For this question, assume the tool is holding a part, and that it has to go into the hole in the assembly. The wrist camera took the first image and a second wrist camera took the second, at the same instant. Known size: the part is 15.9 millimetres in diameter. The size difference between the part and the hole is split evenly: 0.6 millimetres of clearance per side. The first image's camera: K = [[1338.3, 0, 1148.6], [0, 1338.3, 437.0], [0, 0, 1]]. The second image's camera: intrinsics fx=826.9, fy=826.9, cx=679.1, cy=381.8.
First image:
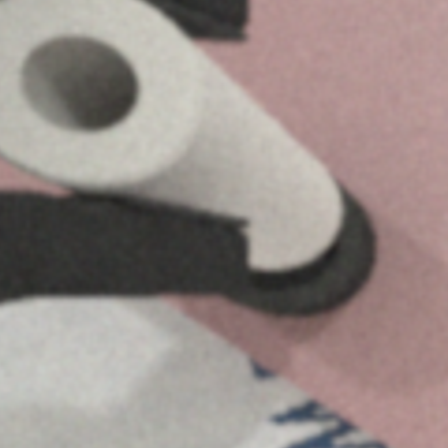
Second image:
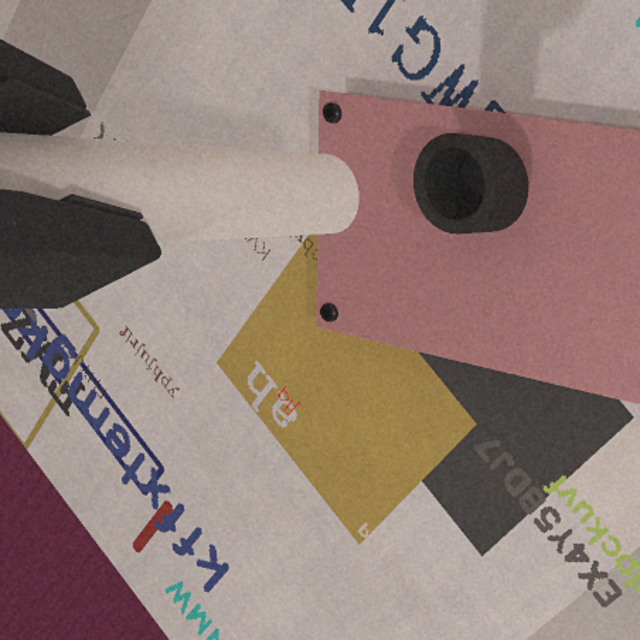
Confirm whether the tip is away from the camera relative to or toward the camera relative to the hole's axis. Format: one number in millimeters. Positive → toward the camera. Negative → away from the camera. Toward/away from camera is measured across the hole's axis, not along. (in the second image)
-5
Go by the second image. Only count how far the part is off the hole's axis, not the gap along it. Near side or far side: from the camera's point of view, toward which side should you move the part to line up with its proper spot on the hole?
Near side
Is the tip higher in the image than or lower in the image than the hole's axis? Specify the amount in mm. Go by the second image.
Lower, 3 mm
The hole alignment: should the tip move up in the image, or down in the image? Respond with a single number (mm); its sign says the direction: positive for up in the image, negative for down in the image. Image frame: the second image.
3
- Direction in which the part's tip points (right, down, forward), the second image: [0.36, -0.20, 0.91]
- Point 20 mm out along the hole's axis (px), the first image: (243, 216)
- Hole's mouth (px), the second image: (452, 184)
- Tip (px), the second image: (327, 194)
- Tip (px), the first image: (268, 205)
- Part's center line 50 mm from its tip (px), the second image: (77, 192)
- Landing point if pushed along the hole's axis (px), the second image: (436, 194)
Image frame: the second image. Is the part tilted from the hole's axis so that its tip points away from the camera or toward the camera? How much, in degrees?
0°
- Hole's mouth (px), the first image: (273, 233)
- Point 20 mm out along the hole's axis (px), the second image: (396, 182)
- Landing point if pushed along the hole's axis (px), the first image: (316, 236)
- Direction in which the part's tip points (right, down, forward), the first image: [-0.40, -0.03, 0.92]
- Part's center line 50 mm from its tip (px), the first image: (158, 134)
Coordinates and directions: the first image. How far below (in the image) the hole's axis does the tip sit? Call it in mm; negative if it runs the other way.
0
